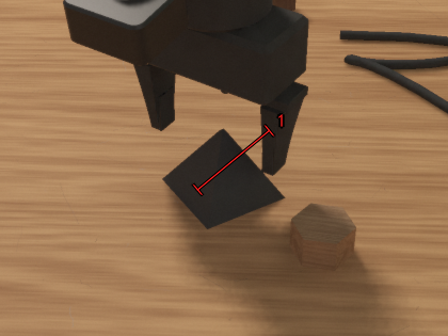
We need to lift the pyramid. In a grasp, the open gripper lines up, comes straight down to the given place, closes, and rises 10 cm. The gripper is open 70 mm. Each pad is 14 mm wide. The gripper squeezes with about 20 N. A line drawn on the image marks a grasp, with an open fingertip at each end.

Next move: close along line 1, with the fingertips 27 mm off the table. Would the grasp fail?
Yes.
